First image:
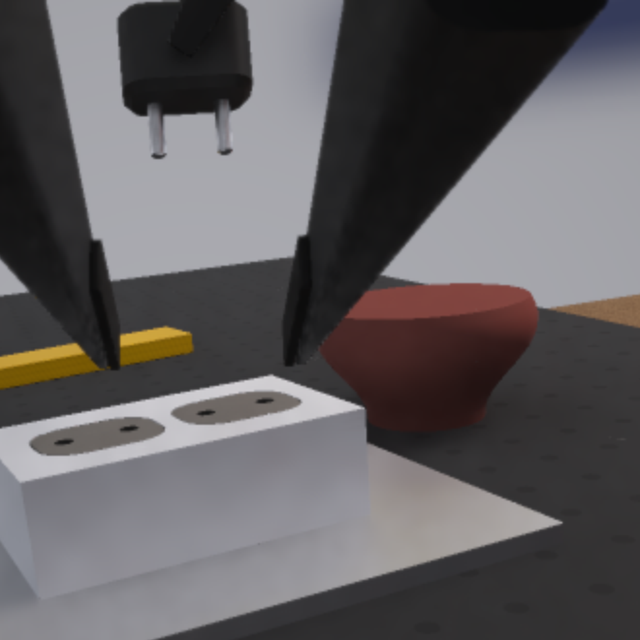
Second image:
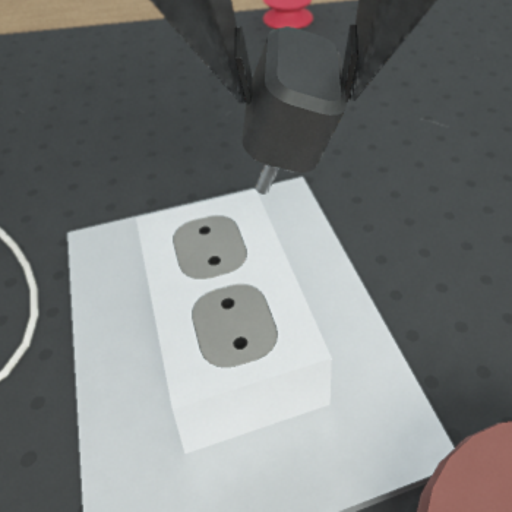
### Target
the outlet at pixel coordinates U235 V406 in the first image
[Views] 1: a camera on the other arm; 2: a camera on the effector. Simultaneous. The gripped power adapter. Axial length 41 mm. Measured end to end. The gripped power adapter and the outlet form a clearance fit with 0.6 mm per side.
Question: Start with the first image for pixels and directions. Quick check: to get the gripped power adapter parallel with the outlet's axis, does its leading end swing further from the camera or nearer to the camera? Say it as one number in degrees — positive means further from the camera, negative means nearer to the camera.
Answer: 21

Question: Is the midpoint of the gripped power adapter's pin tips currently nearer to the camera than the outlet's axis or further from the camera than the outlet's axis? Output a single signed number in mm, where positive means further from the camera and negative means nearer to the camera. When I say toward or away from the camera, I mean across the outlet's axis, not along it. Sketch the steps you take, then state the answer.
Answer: The first image: leading end at [192, 154], outlet at [235, 406]
The second image: leading end at [262, 169], outlet at [233, 322]
Let g be the gap along the axis, d the offset away from the first image's camera, and s the offset to the right in the first image
s ≈ -5.5 mm
In the first image it looks 72.5 mm out along the axis: 0.97 g + 0.25 d = 72.5
In the second image it looks 15.1 mm across the axis (right is positive): 0.97 d - 0.26 s = 15.1
Solving: g = 71.1 mm, d = 14.1 mm
Answer: 14.1

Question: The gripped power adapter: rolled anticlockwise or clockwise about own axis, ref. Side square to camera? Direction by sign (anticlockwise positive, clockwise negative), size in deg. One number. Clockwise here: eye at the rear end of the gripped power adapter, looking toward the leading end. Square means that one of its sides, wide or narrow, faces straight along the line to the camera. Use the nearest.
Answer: 3

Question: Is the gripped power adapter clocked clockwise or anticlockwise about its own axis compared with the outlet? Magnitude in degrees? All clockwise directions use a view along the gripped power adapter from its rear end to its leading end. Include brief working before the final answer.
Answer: Across its leading end, its midline runs from [151, 157] to [232, 152]
Matched to the outlet, that would run from [153, 152] to [229, 157]
So it's rolled about 19° clockwise
Answer: clockwise, 19°

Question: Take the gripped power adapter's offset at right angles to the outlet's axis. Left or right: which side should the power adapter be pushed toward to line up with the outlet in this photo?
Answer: right

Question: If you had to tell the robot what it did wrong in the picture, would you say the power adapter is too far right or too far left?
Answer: I'd say it's too far left.
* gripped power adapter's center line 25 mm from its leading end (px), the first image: [185, 69]
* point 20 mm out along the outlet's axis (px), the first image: [229, 339]
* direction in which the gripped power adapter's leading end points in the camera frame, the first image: [0.08, 1.00, -0.06]
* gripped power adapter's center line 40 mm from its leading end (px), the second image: [307, 63]
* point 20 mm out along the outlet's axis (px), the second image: [229, 288]
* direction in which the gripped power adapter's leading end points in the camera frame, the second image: [-0.33, 0.71, 0.62]
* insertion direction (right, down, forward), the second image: [0.02, 0.78, 0.62]
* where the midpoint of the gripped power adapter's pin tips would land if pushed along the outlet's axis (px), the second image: [272, 312]
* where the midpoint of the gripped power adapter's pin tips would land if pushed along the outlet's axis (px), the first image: [216, 397]
